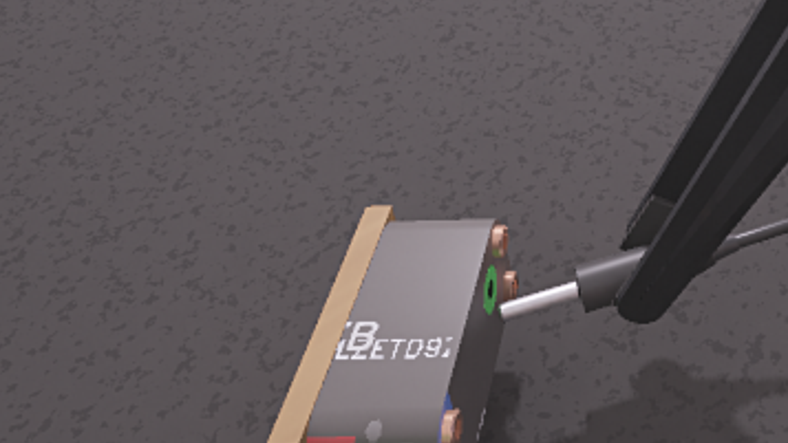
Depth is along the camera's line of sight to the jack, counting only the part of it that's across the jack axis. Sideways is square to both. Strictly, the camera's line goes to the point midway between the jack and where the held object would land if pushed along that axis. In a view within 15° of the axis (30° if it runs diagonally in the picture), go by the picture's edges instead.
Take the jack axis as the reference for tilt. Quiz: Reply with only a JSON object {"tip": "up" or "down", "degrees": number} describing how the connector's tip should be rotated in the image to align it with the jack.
{"tip": "up", "degrees": 15}

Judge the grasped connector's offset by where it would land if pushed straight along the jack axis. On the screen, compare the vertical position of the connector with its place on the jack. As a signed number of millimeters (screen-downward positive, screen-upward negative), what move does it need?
-5.1 mm

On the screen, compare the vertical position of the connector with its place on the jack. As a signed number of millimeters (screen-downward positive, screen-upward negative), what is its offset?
+5.1 mm

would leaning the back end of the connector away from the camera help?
no

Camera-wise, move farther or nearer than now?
Nearer

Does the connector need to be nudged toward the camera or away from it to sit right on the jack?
Toward it
